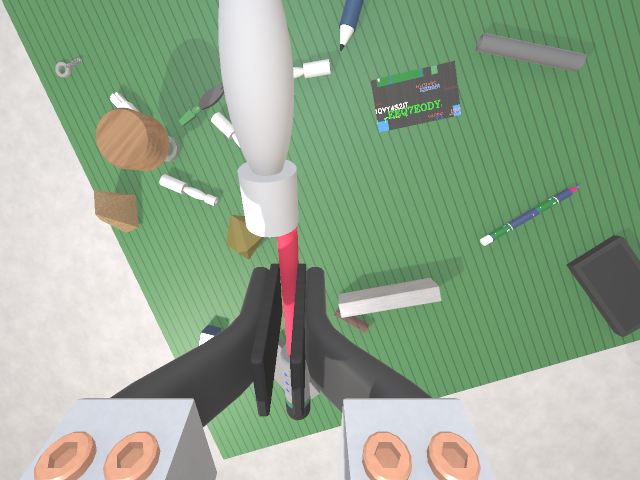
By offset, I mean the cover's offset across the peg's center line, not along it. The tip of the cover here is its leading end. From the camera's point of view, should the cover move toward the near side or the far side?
Toward the far side.

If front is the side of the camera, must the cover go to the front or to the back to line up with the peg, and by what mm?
To the back, 8.8 mm.

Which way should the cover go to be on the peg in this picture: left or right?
right

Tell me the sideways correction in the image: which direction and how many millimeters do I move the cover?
Right, 3.0 mm
